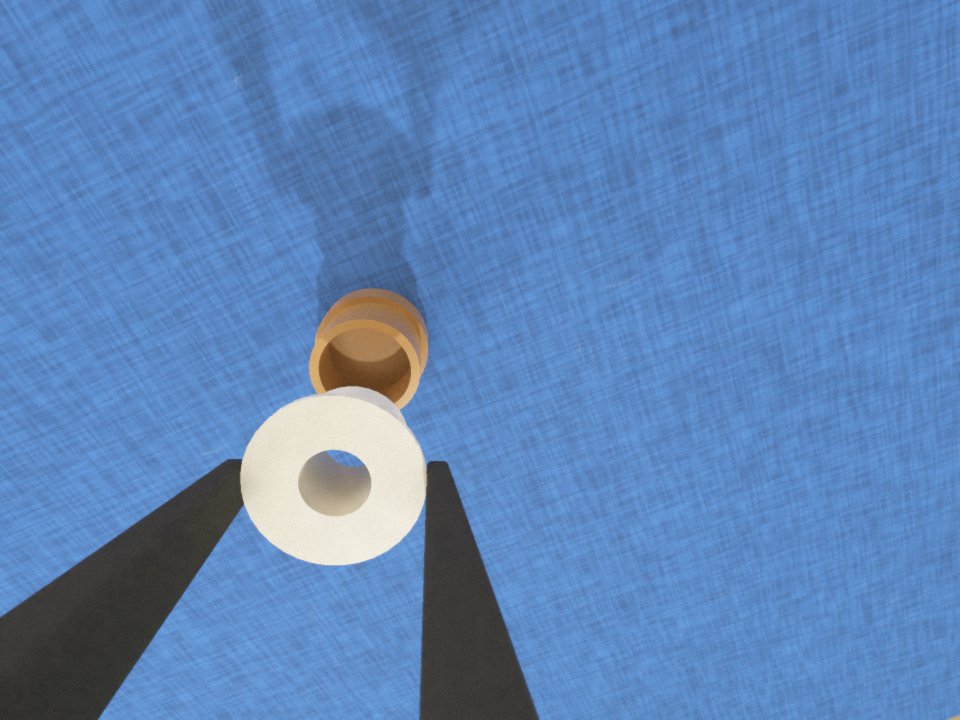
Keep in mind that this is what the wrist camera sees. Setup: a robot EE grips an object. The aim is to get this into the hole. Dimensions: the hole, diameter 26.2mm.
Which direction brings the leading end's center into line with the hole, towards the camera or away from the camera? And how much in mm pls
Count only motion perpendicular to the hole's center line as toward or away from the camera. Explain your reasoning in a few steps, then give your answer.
Leading end at [353, 439], hole at [365, 371]
Gap along the axis ≈ 32.0 mm
Pushed straight in, it lands at [369, 382]
Its miss has a component of 9.0 px away from the camera
Scale that way ≈ 3.16 px/mm
Offset = 9.0 / 3.16 = 2.8 mm
Final answer: 2.8 mm towards
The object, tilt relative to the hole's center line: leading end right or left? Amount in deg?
3 degrees right
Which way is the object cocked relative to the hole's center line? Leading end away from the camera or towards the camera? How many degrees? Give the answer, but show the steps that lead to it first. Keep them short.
Leading end at [353, 439]
20 mm back along its center line: [337, 477]
If it were straight, that would be at [338, 492]
The difference has a component of 14.0 px towards the camera
At about 4.33 px/mm, that's 14.0 / 4.33 = 3.2 mm
Its back end leans asin(3.2 / 20) = 9° that way, so its leading end points away from the camera
Final answer: 9 degrees away
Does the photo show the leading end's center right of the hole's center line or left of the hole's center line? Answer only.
right
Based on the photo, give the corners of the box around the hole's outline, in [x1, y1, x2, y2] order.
[318, 328, 410, 411]
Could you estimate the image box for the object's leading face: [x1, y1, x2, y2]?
[297, 386, 408, 489]
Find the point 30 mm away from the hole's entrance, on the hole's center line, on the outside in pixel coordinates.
[348, 422]
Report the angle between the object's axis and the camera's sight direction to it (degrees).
23
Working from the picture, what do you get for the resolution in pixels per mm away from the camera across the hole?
3.2
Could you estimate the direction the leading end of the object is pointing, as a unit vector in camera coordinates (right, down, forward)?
[-0.08, -0.21, 0.98]
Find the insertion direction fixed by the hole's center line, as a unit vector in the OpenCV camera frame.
[-0.07, -0.37, 0.93]
